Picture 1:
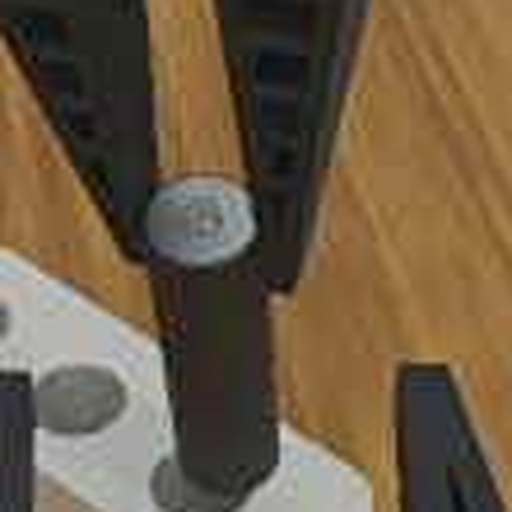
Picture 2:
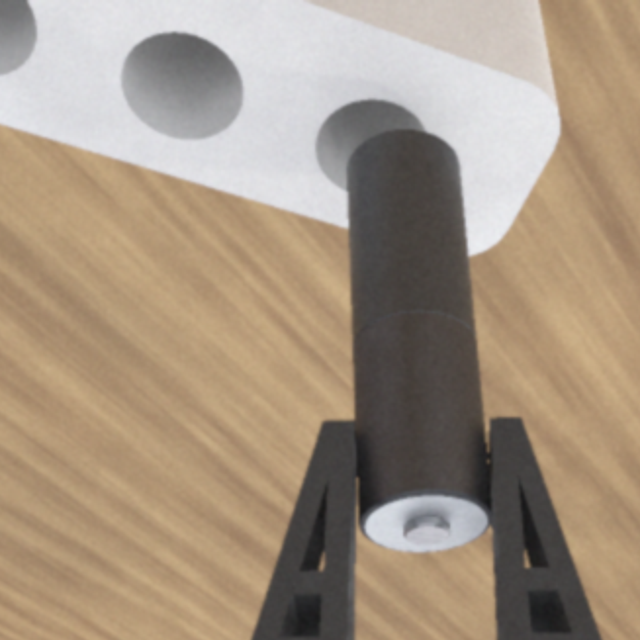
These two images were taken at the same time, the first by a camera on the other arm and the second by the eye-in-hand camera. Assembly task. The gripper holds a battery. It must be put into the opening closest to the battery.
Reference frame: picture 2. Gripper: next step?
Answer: Tilt the battery's tail end 11° towards the camera, pivoting on its leading end. Move the battery 3.8 mm left and 1.3 mm away from the camera. Then push it straight in.
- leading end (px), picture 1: (229, 453)
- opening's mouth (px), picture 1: (201, 483)
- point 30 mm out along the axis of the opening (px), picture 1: (193, 326)
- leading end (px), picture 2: (403, 169)
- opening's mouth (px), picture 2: (372, 150)
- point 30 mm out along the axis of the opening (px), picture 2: (374, 307)
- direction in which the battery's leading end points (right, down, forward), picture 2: [-0.06, -0.88, 0.47]
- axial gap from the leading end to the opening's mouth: 6.0 mm
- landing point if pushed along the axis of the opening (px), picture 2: (402, 140)
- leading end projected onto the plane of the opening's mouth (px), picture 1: (230, 483)

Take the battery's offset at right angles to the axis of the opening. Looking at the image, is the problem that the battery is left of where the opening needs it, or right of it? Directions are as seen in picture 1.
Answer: It's right of it.

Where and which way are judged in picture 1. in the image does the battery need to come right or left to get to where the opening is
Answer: left
